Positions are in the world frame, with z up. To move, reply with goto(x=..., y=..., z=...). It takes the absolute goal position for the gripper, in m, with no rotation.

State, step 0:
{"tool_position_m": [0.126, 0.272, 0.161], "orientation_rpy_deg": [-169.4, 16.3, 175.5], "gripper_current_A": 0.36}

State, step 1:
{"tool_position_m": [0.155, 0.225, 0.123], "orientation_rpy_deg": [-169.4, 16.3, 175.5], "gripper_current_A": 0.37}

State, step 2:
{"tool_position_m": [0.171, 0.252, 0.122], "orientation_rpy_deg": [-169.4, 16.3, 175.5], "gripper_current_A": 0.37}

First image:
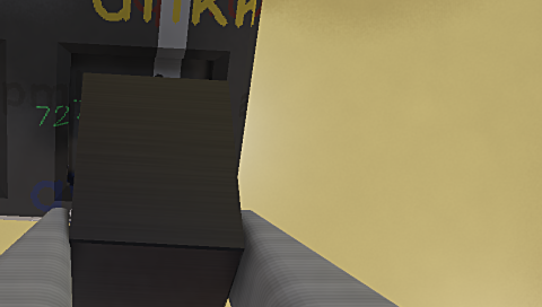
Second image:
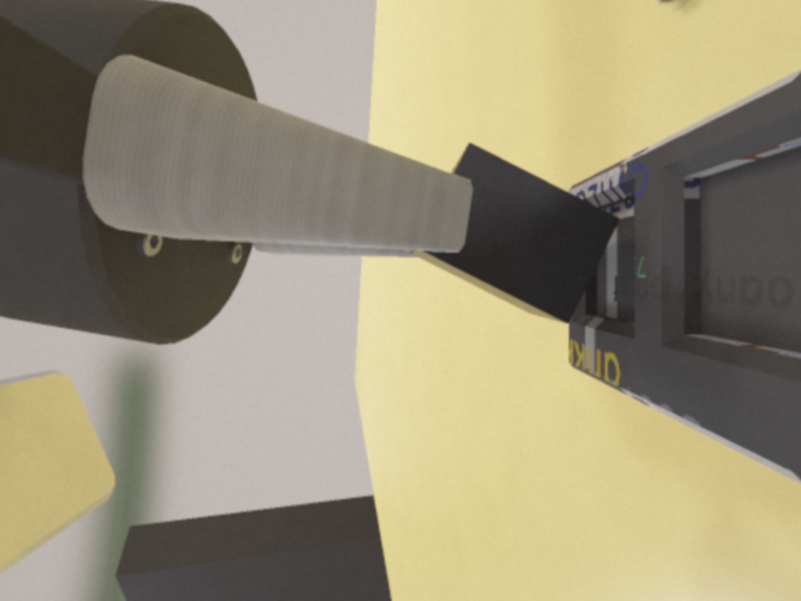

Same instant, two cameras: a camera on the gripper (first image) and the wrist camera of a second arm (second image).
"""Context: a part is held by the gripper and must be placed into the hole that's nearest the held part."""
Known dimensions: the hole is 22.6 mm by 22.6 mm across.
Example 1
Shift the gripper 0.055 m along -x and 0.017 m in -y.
goto(x=0.116, y=0.235, z=0.122)
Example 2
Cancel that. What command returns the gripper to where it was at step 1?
goto(x=0.155, y=0.225, z=0.123)
